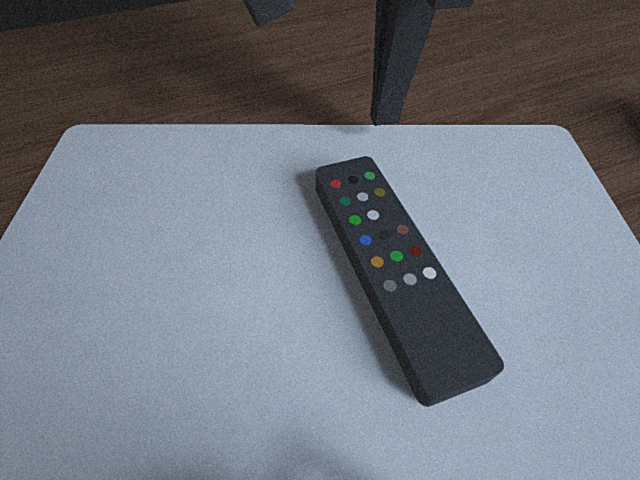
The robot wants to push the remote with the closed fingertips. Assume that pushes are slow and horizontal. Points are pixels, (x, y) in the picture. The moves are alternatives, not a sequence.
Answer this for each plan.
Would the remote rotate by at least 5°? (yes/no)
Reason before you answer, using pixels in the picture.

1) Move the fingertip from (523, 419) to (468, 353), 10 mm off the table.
Center of mass: (391, 258)
Looking along the push, its line passes 2 mm left of the center of mass.
That leaves almost no lever to turn it.
Answer: no

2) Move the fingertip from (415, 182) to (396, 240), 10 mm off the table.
Center of mass: (391, 258)
Looking along the push, its line passes 1 mm right of the center of mass.
The fingertip meets that side 49° from head-on, so it slides along it, and the force ends up right of the center of mass.
That turns it counterclockwise.
Answer: yes

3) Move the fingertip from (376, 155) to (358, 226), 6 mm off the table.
Center of mass: (391, 258)
Looking along the push, its line passes 23 mm right of the center of mass.
Pushing on the right turns it counterclockwise.
Answer: yes

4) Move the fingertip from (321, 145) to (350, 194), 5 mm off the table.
Center of mass: (391, 258)
The line of the push goes through the center of mass.
That leaves almost no lever to turn it.
Answer: no

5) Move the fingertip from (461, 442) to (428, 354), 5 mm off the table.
Center of mass: (391, 258)
Looking along the push, its line passes 3 mm right of the center of mass.
That leaves almost no lever to turn it.
Answer: no
